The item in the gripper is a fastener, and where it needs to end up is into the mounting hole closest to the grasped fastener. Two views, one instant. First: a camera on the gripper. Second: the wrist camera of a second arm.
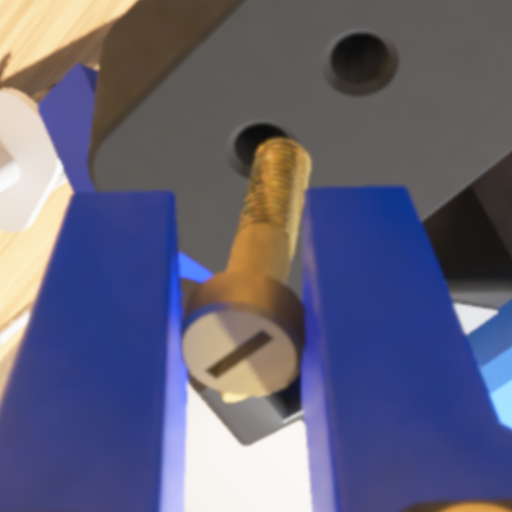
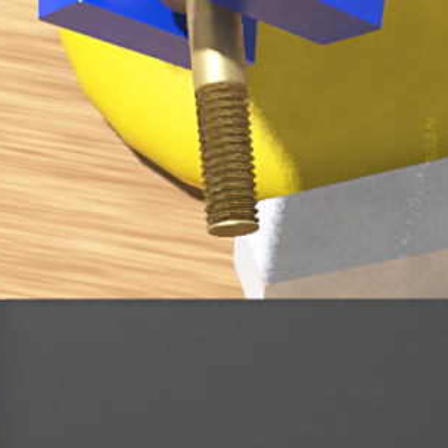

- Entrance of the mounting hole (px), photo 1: (262, 151)
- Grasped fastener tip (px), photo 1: (283, 160)
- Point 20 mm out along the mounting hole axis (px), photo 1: (270, 333)
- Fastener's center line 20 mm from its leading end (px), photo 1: (240, 348)
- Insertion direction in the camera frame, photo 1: [-0.04, -0.71, 0.71]
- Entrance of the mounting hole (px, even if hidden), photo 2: (191, 303)
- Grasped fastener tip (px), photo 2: (233, 231)
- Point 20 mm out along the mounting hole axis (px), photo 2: (187, 10)
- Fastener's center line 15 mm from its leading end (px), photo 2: (214, 24)
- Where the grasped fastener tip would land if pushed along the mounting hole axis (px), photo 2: (234, 303)
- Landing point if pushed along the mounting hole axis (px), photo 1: (280, 119)
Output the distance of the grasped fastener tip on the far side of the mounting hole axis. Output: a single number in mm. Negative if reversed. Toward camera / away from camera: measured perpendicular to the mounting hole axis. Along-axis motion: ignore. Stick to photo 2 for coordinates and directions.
0.6
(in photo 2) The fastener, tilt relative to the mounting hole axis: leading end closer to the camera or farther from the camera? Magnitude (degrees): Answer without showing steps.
Closer, 9°
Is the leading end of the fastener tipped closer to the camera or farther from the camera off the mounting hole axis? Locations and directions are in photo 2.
Closer
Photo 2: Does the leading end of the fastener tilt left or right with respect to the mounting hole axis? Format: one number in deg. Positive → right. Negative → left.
4
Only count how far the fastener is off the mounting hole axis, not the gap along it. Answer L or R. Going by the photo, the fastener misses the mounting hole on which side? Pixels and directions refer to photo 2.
R
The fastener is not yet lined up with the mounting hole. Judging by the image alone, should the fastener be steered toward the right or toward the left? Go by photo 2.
Toward the left
